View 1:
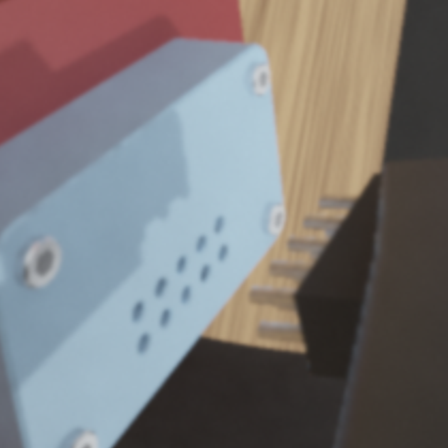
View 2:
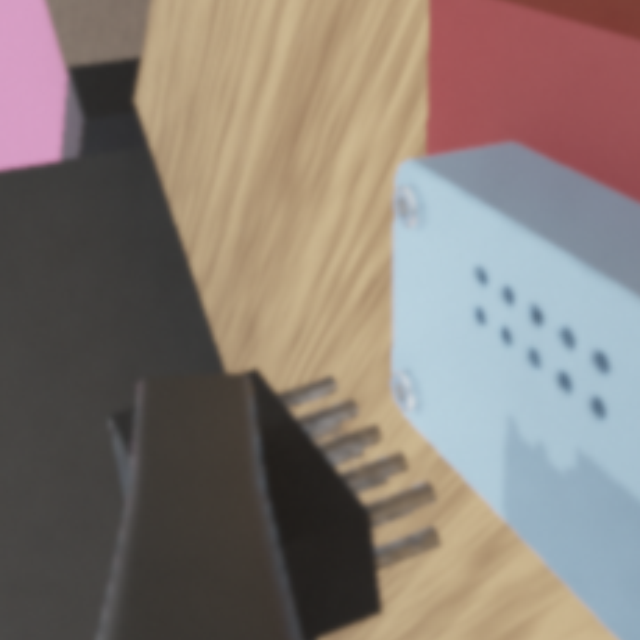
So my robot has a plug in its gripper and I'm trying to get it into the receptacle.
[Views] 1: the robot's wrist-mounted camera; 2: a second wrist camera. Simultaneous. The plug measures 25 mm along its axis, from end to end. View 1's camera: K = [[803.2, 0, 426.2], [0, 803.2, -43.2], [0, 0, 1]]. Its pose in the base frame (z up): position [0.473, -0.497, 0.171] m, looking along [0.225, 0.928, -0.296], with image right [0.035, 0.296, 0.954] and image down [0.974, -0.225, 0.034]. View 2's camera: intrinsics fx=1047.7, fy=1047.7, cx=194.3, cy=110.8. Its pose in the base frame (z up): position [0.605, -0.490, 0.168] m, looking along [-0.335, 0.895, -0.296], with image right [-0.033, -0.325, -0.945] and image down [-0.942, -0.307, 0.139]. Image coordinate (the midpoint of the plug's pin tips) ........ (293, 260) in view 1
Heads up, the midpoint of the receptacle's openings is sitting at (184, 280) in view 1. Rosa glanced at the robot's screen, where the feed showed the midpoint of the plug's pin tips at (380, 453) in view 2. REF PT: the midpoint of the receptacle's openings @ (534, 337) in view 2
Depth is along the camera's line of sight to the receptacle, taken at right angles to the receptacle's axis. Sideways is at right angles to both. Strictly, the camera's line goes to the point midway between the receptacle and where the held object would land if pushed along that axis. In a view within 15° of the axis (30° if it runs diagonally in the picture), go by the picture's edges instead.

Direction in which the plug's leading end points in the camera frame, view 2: [0.94, -0.24, 0.26]
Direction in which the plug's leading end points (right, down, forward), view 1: [-0.94, 0.07, 0.32]
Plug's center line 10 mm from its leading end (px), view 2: (291, 486)
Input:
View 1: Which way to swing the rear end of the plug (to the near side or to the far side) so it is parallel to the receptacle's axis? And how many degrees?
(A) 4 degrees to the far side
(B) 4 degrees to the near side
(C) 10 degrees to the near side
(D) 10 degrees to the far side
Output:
A
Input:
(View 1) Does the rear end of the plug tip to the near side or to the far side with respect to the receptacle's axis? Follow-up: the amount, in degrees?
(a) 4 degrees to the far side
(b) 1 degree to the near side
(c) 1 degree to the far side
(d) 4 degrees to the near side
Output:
d
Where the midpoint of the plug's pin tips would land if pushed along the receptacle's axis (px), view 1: (170, 240)
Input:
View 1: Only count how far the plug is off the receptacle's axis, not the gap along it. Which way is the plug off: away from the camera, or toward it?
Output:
toward
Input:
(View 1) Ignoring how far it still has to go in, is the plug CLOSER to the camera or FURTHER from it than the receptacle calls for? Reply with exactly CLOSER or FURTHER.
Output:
CLOSER
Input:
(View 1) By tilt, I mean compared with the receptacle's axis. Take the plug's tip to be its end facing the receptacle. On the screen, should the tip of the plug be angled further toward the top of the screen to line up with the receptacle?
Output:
Yes
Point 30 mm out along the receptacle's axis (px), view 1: (377, 314)
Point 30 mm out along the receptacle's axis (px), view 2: (274, 399)
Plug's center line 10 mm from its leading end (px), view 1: (362, 264)
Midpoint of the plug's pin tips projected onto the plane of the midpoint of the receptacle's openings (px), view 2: (541, 411)
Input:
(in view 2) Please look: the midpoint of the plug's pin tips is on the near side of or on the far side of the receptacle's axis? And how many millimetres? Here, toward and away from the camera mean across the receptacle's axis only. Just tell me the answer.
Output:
Far side, 3 mm
